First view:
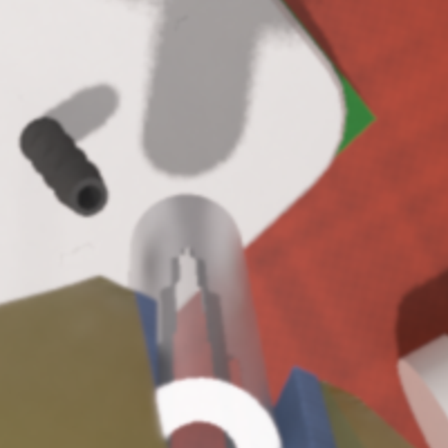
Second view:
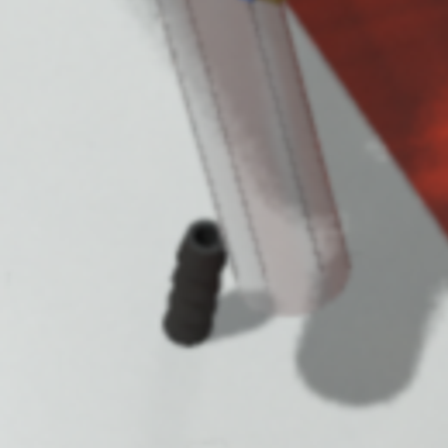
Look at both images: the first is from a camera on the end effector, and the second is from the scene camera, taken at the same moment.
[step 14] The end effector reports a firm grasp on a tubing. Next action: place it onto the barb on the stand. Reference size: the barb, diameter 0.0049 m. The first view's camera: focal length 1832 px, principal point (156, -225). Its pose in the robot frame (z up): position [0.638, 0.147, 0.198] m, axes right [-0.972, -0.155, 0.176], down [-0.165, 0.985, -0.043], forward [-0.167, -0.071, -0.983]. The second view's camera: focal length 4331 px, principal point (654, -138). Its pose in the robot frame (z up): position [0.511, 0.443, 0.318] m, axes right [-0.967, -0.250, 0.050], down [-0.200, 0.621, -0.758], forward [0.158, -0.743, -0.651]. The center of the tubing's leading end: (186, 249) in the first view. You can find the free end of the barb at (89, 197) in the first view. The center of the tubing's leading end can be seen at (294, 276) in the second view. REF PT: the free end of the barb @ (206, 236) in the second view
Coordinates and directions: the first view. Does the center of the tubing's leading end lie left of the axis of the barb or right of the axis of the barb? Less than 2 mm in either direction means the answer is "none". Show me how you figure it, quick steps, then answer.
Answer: Leading end at (186, 249), barb at (89, 197)
Gap along the axis ≈ 3.5 mm
Pushed straight on, it lands at (173, 235)
Its miss has a component of 85.2 px right
Scale that way ≈ 10.06 px/mm
Offset = 85.2 / 10.06 = 8.5 mm
Final answer: right
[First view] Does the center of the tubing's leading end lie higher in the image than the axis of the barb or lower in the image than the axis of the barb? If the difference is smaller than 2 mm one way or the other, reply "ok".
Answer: lower
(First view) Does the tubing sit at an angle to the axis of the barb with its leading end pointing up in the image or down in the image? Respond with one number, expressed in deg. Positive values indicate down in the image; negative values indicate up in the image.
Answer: 9
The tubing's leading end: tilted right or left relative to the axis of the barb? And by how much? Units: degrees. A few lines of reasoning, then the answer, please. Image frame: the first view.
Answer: Leading end at (186, 249)
30 mm back along its center line: (192, 349)
If it were straight, that would be at (317, 397)
The difference has a component of 117.2 px left
At about 11.97 px/mm, that's 117.2 / 11.97 = 9.8 mm
Its rear end leans asin(9.8 / 30) = 19° that way, so its leading end points right
Final answer: 19 degrees right
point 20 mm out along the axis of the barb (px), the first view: (159, 284)
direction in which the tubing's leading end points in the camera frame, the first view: [0.00, 0.00, 1.00]
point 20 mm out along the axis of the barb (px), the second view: (231, 118)
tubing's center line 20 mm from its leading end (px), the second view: (252, 126)
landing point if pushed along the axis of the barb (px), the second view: (289, 295)
